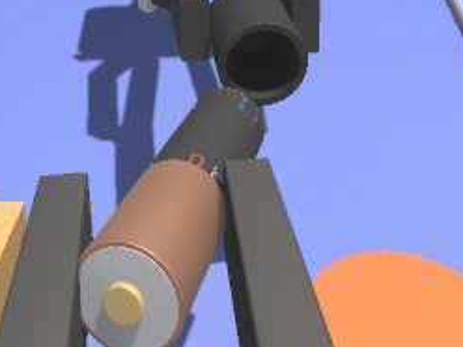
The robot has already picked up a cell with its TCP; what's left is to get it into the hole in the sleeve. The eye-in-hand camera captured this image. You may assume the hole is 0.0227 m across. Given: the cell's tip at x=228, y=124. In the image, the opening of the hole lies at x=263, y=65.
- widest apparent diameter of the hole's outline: 75 px
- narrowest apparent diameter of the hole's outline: 67 px
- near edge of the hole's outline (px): x=253, y=32
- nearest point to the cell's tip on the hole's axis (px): x=274, y=92
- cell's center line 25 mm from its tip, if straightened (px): x=242, y=184
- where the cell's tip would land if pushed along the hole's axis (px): x=221, y=94

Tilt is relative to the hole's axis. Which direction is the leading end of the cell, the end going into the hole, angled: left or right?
right

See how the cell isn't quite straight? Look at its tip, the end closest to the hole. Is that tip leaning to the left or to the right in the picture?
Right

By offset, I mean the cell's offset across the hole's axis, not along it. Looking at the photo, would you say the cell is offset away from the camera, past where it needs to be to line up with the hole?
Yes

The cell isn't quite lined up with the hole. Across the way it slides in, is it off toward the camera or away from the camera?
away

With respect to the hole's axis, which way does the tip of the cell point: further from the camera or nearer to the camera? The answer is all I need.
further
